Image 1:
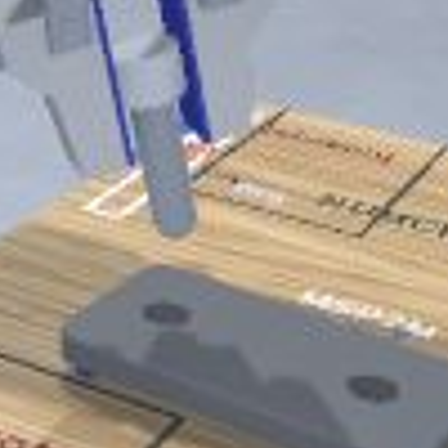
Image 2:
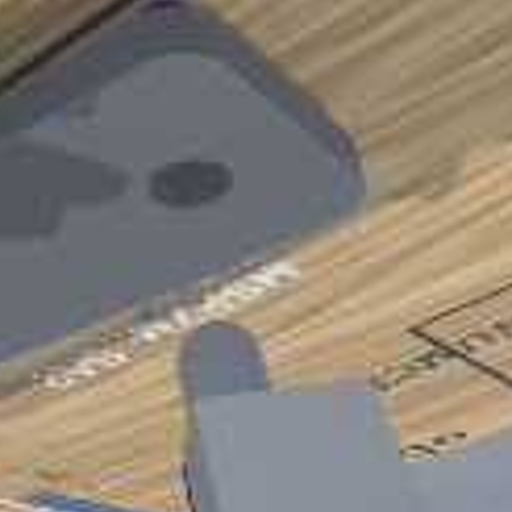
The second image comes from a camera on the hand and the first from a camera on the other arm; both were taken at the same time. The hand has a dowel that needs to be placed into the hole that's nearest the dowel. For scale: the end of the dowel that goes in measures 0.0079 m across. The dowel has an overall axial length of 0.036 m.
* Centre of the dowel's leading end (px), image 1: (178, 236)
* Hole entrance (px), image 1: (166, 312)
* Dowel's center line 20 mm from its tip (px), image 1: (157, 133)
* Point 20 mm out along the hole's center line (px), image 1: (175, 213)
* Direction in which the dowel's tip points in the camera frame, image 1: [0.21, 0.87, 0.45]
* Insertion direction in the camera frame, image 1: [-0.05, 0.89, 0.45]
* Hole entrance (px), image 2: (188, 187)
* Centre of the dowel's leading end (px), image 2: (211, 331)
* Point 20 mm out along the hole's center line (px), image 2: (211, 374)
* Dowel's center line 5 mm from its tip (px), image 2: (222, 373)
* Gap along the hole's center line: 15 mm
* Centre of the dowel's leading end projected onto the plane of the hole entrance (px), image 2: (194, 193)
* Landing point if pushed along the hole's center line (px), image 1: (171, 310)
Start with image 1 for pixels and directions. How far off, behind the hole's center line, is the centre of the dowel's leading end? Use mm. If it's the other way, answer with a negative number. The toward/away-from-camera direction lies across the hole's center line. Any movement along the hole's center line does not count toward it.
1
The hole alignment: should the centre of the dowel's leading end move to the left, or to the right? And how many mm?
1 mm left
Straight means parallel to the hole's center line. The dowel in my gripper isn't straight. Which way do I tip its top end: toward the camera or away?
Away from the camera.
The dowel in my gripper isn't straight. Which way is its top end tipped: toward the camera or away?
Toward the camera.
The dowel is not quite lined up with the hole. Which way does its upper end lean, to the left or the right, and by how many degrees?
To the left, 14.8°
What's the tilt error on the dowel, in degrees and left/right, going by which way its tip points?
14.8° right
